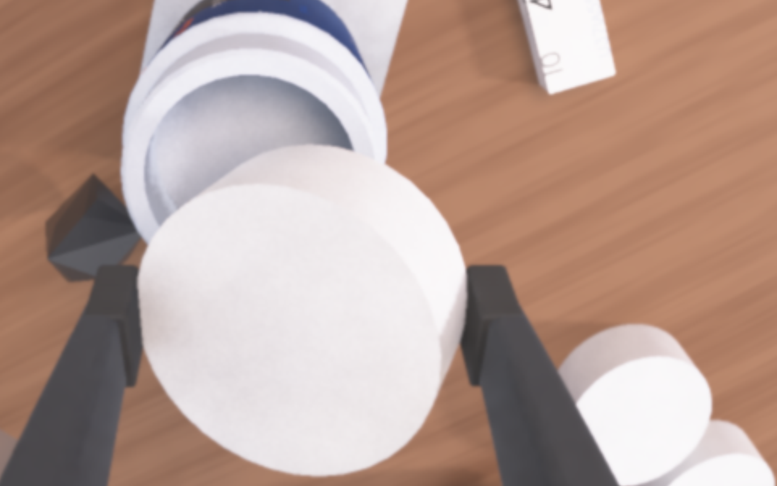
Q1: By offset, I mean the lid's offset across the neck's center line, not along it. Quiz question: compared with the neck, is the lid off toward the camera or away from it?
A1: Away from it

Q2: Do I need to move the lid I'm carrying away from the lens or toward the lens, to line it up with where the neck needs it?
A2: I need to move it toward the lens.

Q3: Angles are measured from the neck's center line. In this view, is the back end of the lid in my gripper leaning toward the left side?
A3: Yes

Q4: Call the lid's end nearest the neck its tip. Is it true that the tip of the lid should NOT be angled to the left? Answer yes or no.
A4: no

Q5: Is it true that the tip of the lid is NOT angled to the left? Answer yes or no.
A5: yes

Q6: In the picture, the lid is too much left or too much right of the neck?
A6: Too much right

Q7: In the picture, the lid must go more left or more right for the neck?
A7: More left

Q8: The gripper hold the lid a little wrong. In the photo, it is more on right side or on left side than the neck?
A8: Right side
